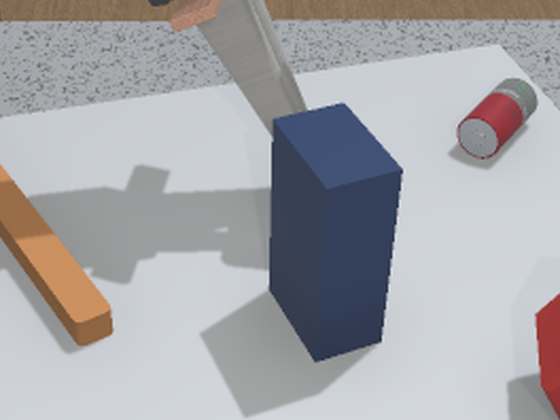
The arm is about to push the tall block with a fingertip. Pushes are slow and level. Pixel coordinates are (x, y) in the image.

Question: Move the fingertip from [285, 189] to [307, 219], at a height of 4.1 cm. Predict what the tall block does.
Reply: It slides along with almost no turn.
